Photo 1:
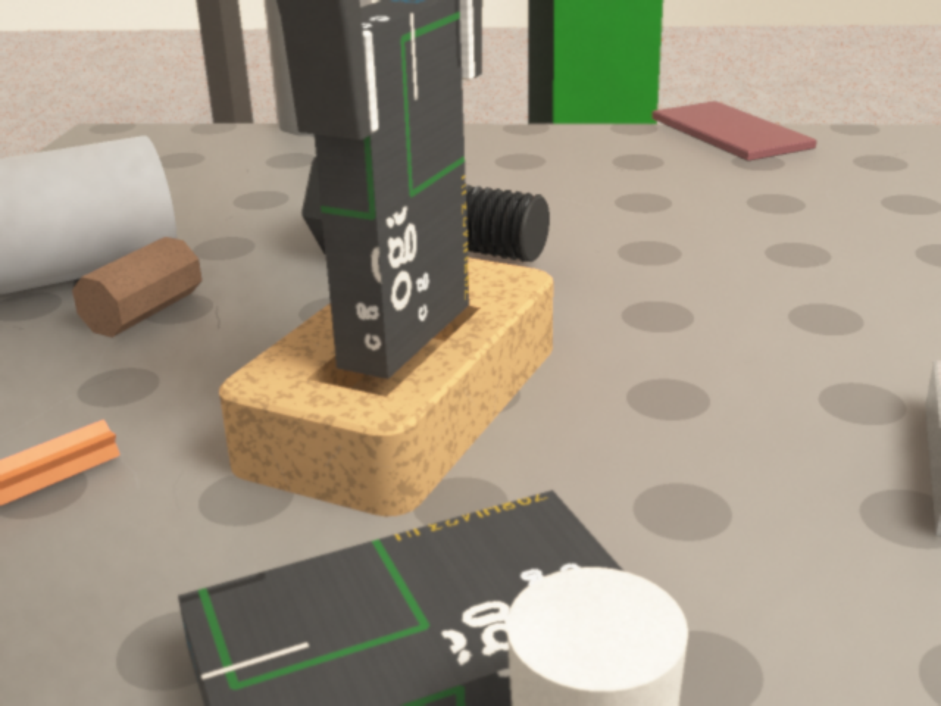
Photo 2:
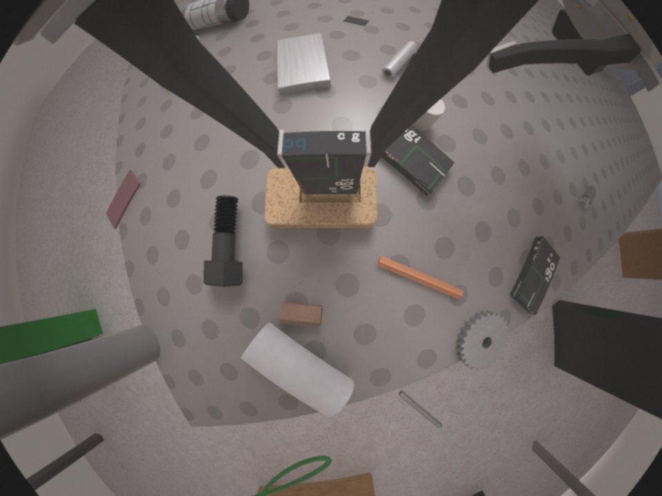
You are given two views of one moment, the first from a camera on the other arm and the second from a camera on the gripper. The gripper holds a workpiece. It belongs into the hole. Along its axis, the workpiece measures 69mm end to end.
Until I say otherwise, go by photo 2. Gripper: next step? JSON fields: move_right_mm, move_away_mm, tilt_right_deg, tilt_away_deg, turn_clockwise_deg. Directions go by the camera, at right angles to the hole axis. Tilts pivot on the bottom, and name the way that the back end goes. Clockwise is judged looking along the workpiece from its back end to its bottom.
{"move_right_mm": -0.6, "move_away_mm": -2.2, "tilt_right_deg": 0, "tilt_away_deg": 0, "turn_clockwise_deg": 0}
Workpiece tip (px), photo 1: (406, 334)
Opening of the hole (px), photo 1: (398, 341)
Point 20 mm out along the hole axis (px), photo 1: (393, 257)
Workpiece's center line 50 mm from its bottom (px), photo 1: (392, 109)
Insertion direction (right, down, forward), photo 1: [0.02, 0.89, 0.46]
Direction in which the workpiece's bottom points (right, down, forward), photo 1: [0.02, 0.89, 0.46]
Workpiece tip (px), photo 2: (330, 186)
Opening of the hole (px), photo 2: (329, 189)
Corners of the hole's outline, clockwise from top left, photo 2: (300, 178), (360, 177), (360, 202), (299, 202)
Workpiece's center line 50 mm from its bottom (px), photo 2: (326, 158)
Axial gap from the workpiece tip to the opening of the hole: 2.2 mm
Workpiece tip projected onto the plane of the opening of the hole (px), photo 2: (330, 187)
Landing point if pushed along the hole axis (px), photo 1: (407, 343)
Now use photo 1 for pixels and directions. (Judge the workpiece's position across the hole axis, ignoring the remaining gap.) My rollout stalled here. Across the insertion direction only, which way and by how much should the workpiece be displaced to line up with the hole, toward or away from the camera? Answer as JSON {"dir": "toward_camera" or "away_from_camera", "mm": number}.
{"dir": "away_from_camera", "mm": 1.3}
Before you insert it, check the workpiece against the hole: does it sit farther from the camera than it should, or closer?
Closer
